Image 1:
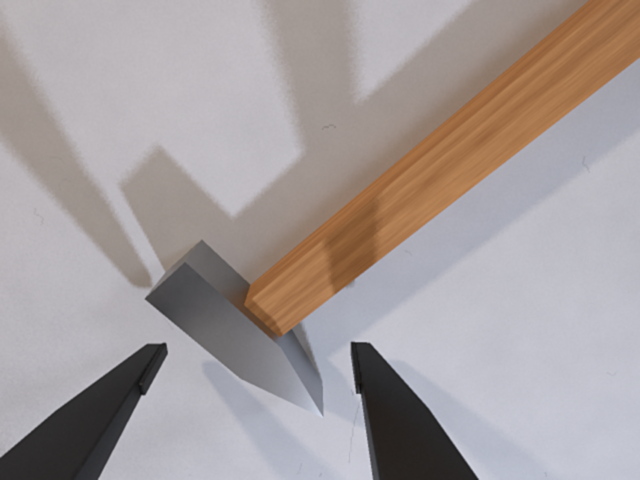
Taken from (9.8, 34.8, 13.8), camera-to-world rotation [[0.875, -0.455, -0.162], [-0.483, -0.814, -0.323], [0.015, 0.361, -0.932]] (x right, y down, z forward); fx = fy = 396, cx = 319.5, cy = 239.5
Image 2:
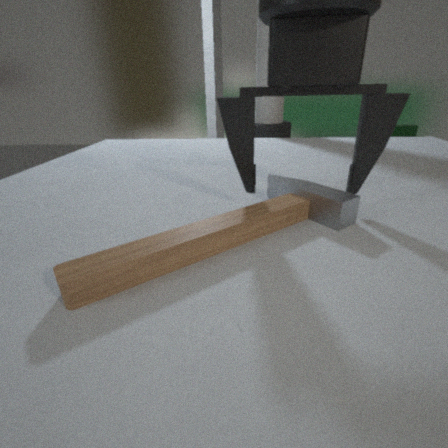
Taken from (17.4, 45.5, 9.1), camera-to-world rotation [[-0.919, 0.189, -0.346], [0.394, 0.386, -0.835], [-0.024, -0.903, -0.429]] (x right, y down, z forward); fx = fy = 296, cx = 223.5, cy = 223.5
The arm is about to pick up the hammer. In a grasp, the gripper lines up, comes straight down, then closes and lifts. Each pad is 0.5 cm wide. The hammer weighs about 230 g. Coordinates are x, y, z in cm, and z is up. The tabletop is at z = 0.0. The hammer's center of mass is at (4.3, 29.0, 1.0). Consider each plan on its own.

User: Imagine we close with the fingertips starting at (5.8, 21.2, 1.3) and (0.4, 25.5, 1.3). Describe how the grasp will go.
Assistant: The fingers miss it, and close on air.

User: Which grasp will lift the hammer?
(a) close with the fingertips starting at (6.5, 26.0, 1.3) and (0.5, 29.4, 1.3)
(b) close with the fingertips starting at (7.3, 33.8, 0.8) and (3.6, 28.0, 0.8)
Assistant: (a)
